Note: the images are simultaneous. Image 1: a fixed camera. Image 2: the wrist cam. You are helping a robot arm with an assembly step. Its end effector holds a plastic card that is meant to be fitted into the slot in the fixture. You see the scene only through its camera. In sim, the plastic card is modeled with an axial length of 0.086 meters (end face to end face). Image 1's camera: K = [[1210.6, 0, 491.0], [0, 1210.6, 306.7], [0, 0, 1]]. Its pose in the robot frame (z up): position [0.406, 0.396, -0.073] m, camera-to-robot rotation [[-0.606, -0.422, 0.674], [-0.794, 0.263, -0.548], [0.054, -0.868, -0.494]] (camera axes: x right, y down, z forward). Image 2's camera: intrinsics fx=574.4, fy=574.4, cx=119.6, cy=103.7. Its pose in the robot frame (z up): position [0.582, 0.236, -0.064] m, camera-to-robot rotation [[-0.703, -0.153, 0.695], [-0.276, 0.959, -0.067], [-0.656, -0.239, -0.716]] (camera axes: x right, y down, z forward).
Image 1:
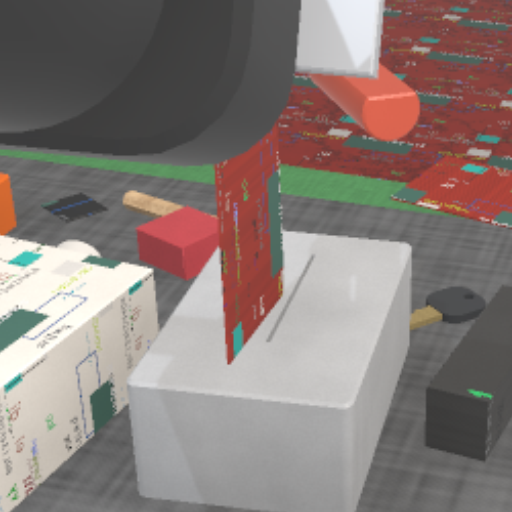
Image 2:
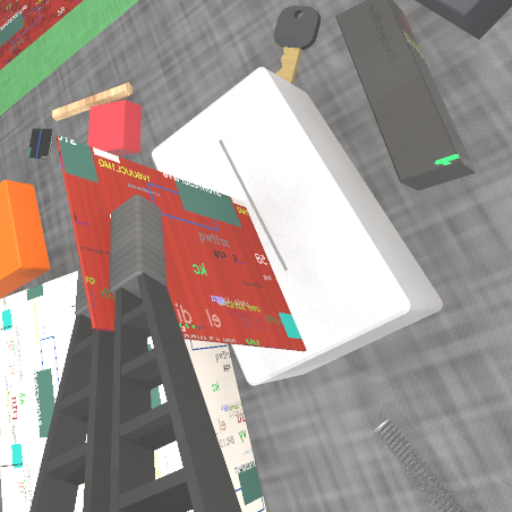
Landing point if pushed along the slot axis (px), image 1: (258, 338)
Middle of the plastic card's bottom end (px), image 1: (258, 326)
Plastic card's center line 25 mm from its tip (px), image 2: (225, 258)
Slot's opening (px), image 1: (292, 295)

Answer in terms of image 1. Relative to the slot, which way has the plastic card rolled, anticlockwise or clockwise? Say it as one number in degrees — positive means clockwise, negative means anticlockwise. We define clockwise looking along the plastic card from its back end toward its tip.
0

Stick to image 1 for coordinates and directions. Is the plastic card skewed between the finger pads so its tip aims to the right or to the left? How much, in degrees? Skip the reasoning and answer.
3° right
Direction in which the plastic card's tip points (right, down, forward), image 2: [0.73, 0.32, 0.61]
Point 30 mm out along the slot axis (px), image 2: (205, 189)
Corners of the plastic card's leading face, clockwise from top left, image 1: (280, 294), (283, 294), (232, 362), (228, 362)
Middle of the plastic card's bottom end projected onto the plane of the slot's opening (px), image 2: (277, 270)
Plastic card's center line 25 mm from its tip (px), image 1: (253, 241)

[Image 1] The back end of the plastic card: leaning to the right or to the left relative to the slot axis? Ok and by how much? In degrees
0°

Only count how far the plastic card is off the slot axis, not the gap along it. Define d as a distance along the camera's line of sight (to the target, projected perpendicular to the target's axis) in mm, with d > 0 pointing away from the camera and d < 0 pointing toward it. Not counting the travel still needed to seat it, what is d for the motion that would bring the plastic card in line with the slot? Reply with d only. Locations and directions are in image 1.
23.8

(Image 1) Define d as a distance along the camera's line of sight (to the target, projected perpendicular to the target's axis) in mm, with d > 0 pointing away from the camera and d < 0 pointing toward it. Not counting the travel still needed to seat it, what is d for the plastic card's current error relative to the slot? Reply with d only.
-23.8
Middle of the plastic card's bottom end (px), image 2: (271, 269)
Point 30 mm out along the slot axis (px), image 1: (289, 204)
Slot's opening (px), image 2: (250, 200)

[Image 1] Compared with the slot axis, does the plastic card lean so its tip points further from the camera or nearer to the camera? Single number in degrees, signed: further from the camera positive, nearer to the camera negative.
-9

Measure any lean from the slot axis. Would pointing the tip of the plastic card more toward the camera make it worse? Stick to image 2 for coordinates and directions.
Yes

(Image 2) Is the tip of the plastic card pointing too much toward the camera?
Yes
